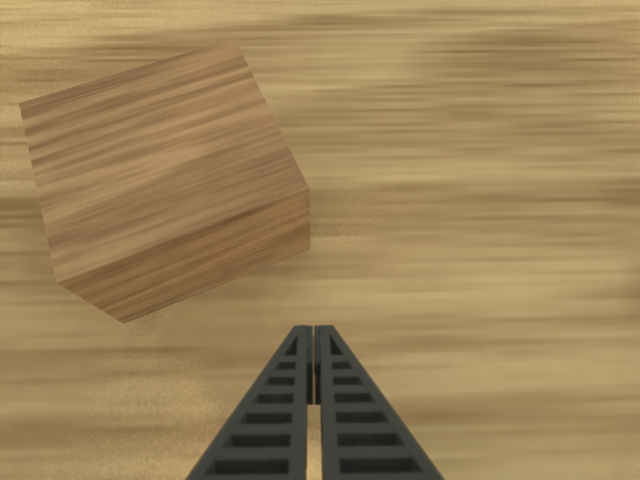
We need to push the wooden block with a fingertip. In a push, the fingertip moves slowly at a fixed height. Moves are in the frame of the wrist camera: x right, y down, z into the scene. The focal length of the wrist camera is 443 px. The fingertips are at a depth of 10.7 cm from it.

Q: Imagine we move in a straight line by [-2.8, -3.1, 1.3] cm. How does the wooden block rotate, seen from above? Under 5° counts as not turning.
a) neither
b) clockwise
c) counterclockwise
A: a

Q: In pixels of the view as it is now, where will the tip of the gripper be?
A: [211, 221]

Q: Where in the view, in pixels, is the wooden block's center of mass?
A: [178, 182]
